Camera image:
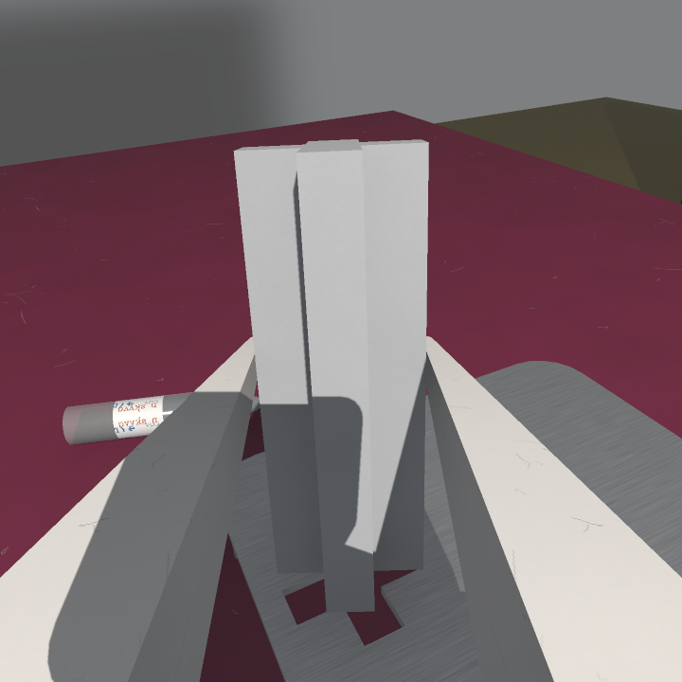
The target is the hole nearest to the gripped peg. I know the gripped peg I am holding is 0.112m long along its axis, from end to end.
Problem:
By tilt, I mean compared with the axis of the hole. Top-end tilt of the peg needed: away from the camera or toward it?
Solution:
The top end needs tilting 10° toward the camera.
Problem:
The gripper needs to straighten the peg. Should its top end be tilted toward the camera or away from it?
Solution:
toward
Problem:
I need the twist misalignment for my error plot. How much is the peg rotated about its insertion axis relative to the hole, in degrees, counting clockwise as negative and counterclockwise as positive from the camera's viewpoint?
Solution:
-25°
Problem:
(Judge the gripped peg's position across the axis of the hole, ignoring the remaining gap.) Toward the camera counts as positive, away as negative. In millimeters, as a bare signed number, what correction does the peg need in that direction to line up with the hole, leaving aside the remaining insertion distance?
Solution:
-1.9
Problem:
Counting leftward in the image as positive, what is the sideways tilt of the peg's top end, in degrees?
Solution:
-2°
